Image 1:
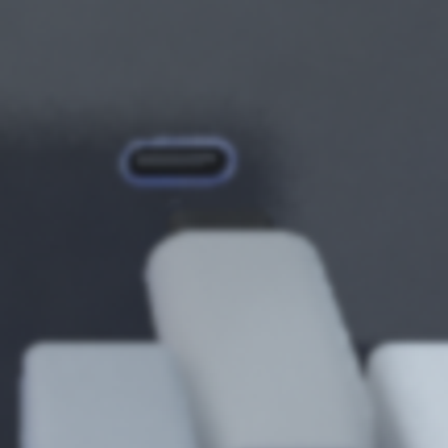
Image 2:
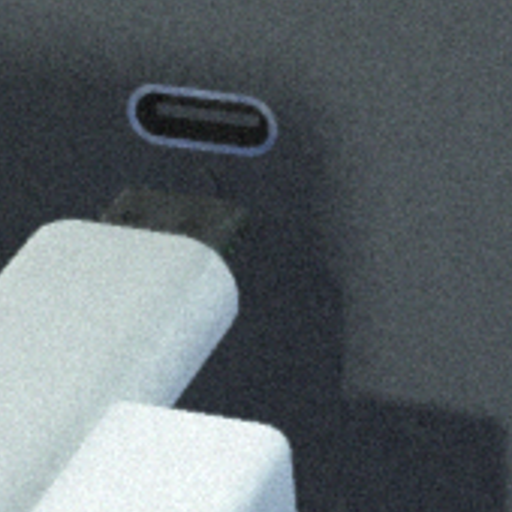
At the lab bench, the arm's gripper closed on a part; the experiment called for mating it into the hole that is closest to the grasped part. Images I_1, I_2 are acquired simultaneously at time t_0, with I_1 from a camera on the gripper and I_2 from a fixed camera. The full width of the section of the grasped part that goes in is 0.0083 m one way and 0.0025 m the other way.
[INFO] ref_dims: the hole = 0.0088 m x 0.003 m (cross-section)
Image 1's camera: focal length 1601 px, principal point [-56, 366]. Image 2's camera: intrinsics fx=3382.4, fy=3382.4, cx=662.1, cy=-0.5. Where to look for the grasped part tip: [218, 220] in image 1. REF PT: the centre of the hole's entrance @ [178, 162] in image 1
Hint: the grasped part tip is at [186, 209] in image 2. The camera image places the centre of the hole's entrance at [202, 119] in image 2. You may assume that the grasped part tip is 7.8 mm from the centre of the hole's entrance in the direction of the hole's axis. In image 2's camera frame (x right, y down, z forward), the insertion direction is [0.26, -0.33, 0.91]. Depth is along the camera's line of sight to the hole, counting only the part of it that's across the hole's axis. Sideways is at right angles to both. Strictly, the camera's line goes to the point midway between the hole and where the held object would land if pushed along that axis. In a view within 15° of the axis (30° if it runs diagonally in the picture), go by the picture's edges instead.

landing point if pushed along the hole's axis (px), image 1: [201, 187]
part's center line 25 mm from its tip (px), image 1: [270, 406]
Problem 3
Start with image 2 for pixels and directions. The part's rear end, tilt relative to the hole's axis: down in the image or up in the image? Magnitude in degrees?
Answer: down, 5 degrees
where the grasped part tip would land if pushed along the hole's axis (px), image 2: [236, 159]
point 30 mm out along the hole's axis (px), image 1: [249, 307]
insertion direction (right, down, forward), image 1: [-0.03, -0.44, 0.90]
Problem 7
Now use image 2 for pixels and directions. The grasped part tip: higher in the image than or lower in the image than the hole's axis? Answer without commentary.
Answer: lower
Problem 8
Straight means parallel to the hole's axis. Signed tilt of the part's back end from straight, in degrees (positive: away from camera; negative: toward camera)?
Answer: +8°
